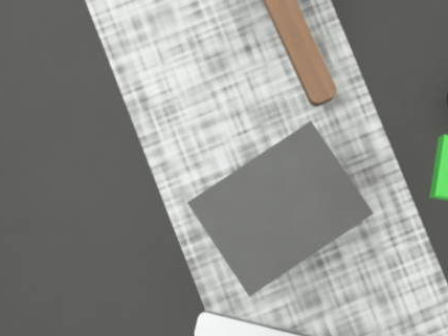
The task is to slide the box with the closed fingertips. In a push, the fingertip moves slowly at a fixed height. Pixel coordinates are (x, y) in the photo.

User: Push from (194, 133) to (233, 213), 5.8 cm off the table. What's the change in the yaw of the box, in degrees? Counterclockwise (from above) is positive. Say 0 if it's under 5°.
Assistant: 25
